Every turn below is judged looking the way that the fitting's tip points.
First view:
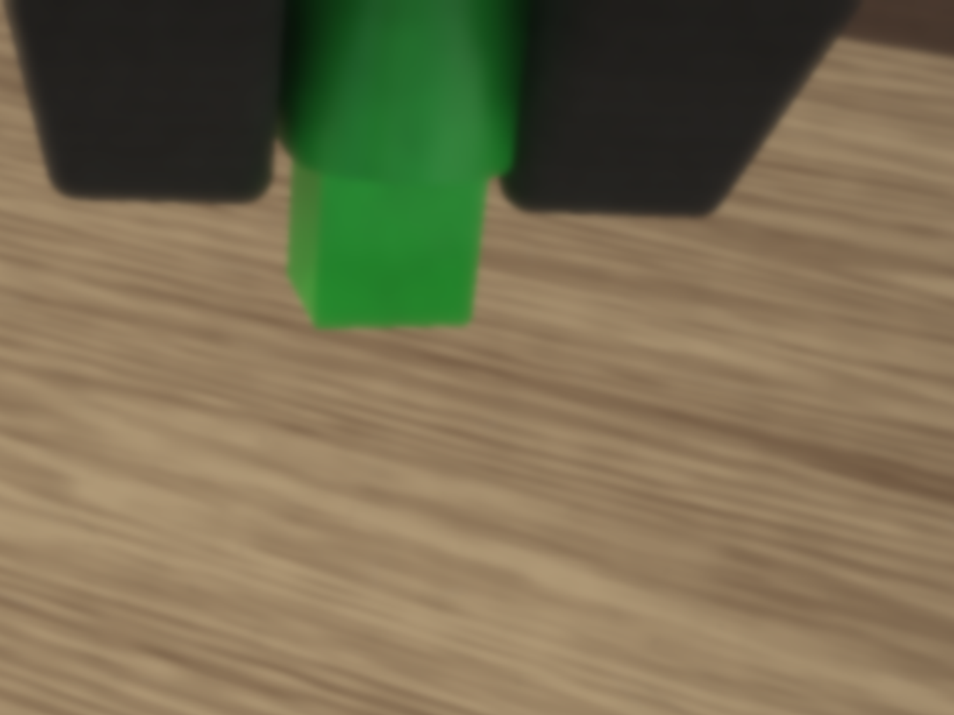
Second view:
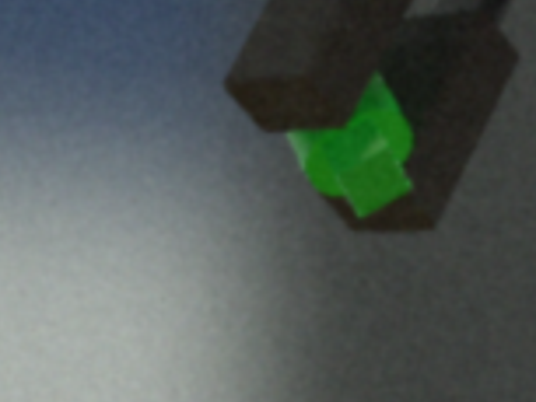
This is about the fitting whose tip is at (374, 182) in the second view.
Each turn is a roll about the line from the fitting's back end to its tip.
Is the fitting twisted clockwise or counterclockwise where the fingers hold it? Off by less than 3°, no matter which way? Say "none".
Counterclockwise
